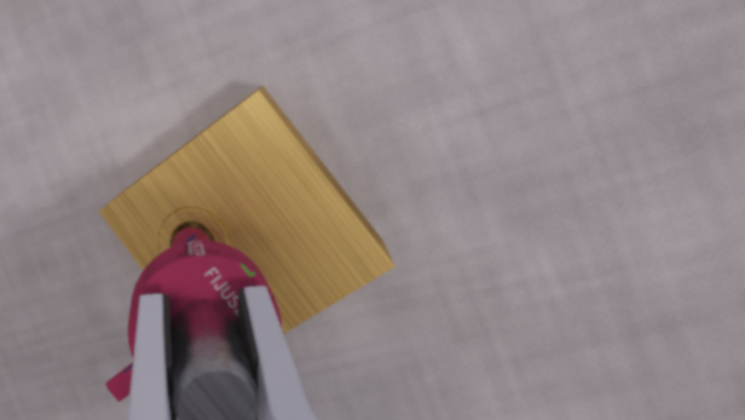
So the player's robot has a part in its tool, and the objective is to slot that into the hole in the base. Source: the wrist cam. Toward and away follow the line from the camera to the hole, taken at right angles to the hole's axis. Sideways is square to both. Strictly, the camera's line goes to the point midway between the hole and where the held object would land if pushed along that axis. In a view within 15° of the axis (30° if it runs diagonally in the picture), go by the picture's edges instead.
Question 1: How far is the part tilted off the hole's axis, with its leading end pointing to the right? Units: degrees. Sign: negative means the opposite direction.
-11.1
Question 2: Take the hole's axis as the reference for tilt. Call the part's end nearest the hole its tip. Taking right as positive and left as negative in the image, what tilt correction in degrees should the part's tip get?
11.1°
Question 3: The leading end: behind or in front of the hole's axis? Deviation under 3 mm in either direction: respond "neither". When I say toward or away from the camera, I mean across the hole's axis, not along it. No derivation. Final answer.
neither
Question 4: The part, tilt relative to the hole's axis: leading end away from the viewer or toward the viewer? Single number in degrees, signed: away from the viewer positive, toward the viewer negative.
8.3
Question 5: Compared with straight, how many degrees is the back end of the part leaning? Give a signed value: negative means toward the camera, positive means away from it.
-8.3°
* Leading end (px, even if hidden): (191, 245)
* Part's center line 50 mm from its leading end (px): (201, 311)
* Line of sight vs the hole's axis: 23.3°
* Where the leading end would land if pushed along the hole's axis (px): (192, 243)
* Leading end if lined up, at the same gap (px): (191, 245)
